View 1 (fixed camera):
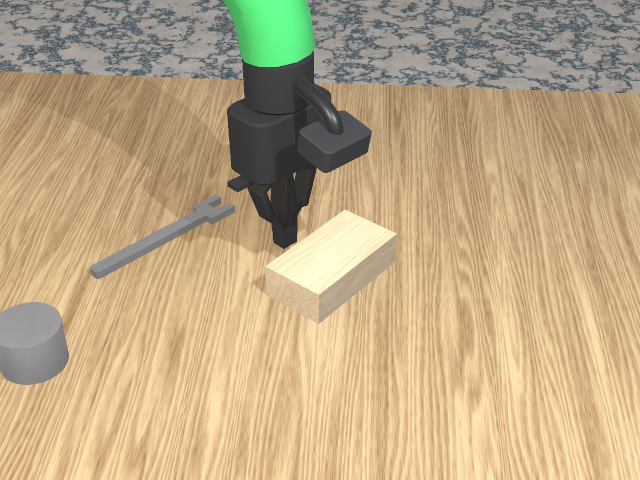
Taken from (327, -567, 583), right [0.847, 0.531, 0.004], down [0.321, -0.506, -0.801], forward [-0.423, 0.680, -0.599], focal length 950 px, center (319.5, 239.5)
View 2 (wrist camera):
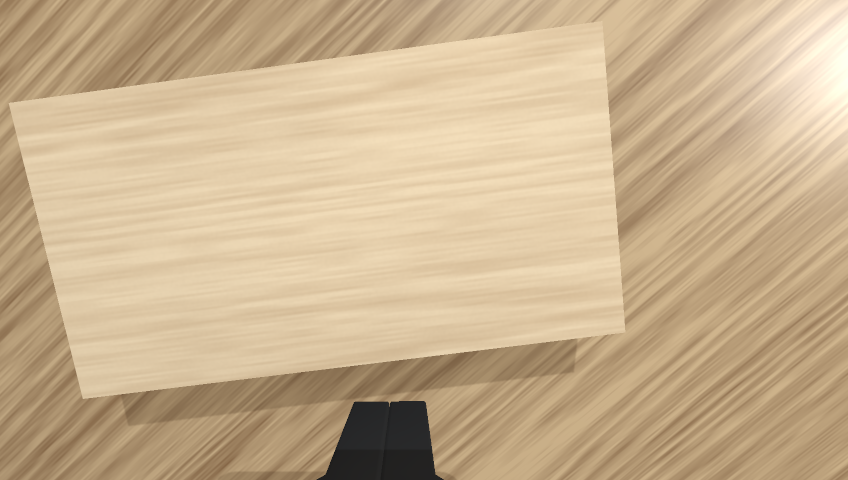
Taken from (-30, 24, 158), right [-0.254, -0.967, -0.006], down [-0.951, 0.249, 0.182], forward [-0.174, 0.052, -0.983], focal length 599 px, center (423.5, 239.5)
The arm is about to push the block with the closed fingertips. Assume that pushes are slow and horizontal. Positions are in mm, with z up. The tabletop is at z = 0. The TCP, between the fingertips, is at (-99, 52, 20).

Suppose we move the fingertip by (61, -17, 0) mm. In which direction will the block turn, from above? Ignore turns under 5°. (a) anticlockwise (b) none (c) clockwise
a

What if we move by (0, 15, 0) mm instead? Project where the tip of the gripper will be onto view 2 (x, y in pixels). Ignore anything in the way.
(333, 443)

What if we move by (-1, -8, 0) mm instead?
(421, 425)

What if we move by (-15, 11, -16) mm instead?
(370, 458)

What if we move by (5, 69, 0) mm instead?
(123, 474)

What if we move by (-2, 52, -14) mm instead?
(215, 455)
